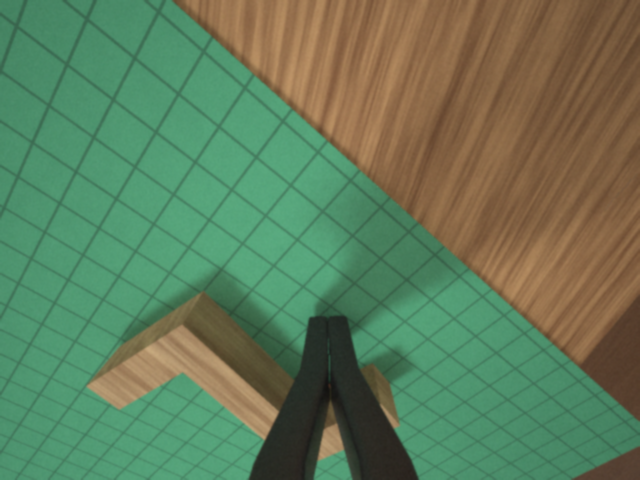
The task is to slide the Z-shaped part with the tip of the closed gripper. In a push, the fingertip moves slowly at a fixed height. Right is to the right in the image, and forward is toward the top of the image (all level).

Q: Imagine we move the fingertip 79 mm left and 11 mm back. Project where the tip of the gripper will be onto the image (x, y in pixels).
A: [150, 352]

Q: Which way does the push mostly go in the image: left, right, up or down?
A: left

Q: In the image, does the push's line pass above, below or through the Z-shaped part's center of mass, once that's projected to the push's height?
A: Above it

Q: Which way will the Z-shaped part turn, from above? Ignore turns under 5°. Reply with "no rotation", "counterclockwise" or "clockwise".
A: counterclockwise
